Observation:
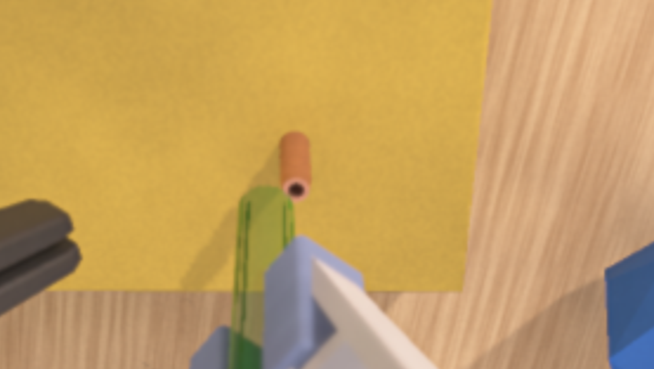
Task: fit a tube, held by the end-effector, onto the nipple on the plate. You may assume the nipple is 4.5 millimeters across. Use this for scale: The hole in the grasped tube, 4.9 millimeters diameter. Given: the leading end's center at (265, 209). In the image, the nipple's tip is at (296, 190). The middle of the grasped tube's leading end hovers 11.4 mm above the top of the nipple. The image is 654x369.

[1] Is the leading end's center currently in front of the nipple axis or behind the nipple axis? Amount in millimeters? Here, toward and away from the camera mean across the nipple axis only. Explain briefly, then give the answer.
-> Leading end at (265, 209), nipple at (296, 190)
Gap along the axis ≈ 11.4 mm
Pushed straight on, it lands at (266, 170)
Its miss has a component of 20.6 px toward the viewer
Scale that way ≈ 6.89 px/mm
Offset = 20.6 / 6.89 = 3.0 mm
Answer: 3.0 mm in front

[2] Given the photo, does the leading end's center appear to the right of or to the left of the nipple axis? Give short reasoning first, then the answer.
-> Leading end at (265, 209), nipple at (296, 190)
Gap along the axis ≈ 11.4 mm
Pushed straight on, it lands at (266, 170)
Its miss has a component of 29.4 px to the left
Scale that way ≈ 7.59 px/mm
Offset = 29.4 / 7.59 = 3.9 mm
Answer: left

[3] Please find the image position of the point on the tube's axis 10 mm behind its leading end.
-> (265, 249)

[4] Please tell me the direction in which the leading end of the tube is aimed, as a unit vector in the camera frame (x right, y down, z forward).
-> [0.00, -0.53, 0.85]

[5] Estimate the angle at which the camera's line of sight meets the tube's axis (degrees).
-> 27

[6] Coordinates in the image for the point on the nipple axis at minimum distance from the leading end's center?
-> (297, 231)

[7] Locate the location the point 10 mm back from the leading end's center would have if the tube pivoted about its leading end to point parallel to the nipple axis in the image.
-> (265, 249)
